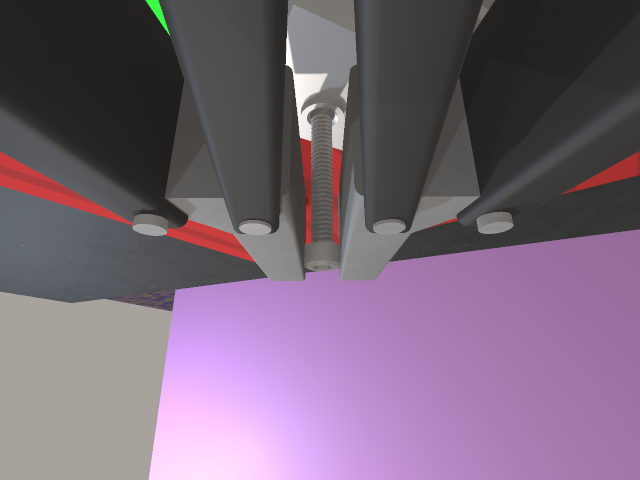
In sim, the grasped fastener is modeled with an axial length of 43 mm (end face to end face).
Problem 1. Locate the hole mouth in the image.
[322, 118]
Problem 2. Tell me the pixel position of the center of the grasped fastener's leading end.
[321, 119]
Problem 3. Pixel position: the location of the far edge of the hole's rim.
[322, 126]
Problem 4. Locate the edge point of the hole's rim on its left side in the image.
[310, 118]
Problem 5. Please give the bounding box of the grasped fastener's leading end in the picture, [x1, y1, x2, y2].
[311, 113, 331, 126]
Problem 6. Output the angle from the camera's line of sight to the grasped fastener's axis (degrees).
53.6
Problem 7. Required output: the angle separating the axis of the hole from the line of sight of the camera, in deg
50.7
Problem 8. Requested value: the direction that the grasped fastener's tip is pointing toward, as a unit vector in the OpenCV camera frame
[0.00, -0.95, 0.31]
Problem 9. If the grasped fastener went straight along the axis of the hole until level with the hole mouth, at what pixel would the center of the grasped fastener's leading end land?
[321, 115]
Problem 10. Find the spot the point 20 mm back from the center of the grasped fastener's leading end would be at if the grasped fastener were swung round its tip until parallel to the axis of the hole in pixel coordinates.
[321, 181]
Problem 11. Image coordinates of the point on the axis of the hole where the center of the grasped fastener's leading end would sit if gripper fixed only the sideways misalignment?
[322, 122]
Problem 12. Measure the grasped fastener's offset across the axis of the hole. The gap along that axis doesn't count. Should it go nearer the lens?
No
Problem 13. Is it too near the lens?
Yes
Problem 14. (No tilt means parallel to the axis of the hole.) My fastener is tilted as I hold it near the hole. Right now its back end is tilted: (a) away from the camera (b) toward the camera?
a
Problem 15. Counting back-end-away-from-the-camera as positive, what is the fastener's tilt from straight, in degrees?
2.7 degrees
